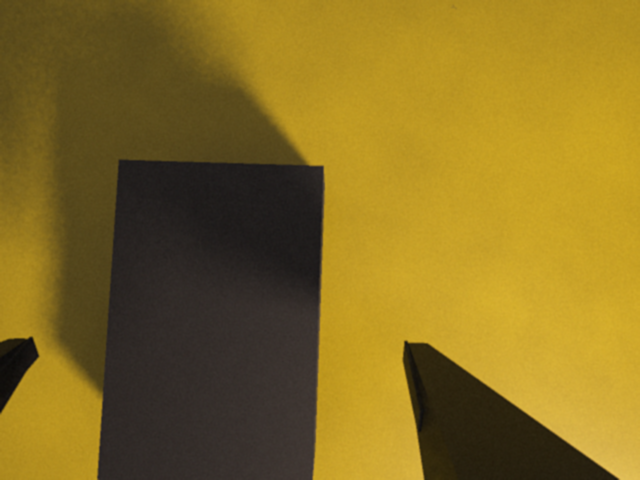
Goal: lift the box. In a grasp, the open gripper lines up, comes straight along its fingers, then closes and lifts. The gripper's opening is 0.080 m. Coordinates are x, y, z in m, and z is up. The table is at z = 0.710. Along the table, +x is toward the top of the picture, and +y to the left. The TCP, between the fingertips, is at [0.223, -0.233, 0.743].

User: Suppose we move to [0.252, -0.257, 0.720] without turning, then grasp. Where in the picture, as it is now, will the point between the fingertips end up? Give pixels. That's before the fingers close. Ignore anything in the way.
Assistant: [332, 226]

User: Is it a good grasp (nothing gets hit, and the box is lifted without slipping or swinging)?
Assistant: No

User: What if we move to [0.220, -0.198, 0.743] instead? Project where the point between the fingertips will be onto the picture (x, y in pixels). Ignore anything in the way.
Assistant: [61, 359]

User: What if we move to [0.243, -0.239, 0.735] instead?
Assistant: [256, 258]
